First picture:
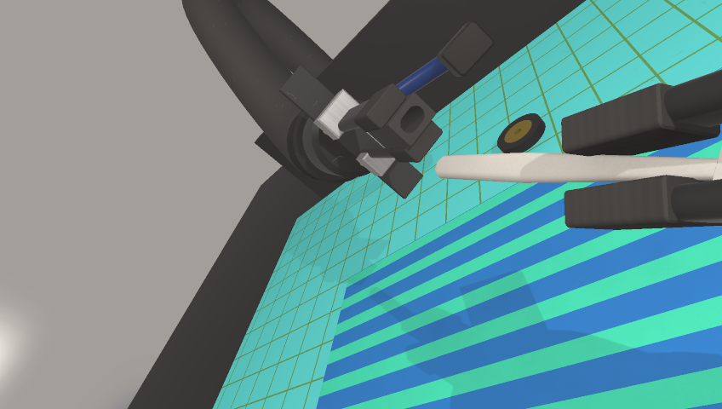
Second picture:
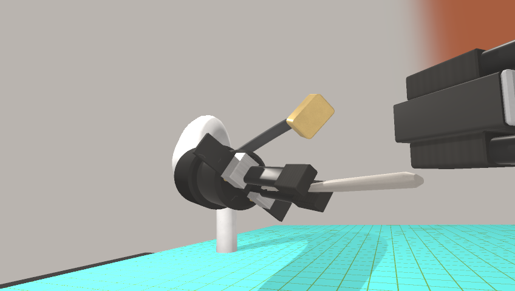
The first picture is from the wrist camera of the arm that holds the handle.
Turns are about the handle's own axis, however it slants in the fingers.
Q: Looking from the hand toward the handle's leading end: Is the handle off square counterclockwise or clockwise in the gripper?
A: clockwise
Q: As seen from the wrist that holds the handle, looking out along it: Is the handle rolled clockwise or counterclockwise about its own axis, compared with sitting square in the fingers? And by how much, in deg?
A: clockwise, 11.7 deg
